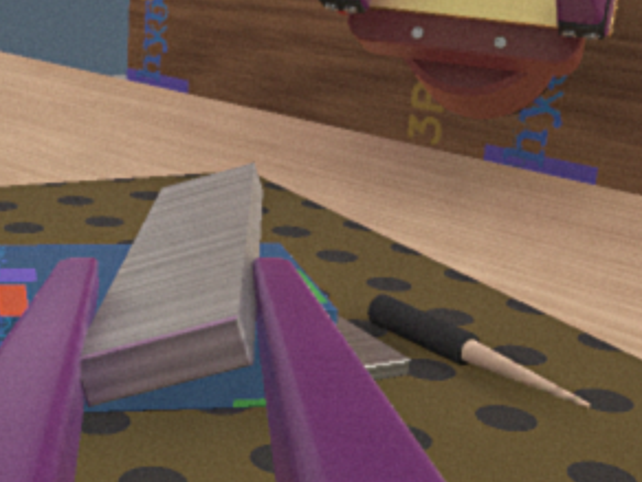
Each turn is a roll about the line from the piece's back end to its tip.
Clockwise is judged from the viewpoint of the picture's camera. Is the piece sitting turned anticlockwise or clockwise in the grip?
Anticlockwise
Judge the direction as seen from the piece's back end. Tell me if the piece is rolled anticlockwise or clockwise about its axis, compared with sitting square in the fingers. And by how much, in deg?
Anticlockwise, 17°
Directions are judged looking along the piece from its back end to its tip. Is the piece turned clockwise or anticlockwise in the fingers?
Anticlockwise
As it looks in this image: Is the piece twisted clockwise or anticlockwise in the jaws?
Anticlockwise
